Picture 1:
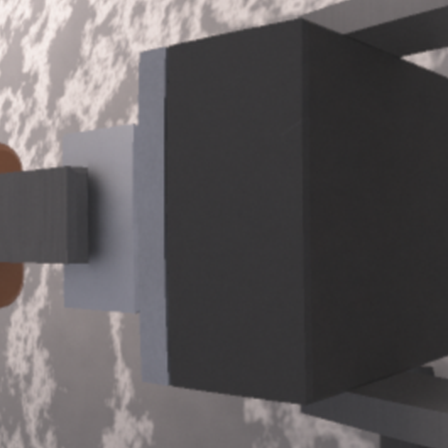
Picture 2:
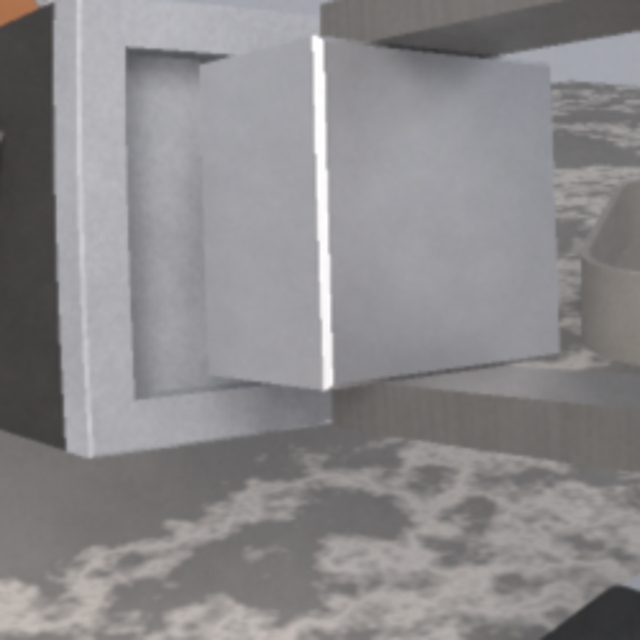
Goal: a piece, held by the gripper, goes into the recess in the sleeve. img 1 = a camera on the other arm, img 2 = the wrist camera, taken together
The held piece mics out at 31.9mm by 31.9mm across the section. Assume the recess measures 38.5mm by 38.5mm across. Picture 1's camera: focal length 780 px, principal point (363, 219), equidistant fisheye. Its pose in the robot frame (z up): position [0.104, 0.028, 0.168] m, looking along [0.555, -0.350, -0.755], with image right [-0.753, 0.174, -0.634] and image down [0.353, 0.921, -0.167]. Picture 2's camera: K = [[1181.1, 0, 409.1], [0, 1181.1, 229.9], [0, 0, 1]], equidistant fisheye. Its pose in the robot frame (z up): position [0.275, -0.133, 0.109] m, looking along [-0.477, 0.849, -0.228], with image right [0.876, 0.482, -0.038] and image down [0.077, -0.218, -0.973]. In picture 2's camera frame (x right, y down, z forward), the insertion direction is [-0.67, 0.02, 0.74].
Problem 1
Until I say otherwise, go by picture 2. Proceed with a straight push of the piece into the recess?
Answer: Yes. It's lined up and straight, so push it straight in.

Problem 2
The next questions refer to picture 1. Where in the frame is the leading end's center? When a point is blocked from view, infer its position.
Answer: (198, 219)

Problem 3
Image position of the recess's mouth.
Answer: (239, 217)

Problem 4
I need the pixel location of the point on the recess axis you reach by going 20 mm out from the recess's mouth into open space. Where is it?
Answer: (158, 220)

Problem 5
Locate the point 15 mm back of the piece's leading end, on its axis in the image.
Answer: (142, 220)

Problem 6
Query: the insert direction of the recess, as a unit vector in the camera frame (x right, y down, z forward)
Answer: [0.87, -0.02, -0.50]

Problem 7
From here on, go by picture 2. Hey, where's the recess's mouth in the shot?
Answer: (272, 220)

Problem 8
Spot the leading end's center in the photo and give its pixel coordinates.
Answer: (322, 217)

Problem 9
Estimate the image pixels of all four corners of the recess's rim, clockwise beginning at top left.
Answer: (125, 46), (391, 68), (400, 368), (134, 400)

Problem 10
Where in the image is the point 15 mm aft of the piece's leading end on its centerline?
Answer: (413, 212)

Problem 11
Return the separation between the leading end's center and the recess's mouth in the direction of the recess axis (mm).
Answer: 9.7 mm

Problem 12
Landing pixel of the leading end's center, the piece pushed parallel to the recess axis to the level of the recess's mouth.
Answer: (272, 220)

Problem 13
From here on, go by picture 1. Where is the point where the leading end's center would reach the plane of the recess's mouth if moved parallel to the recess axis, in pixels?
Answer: (239, 217)
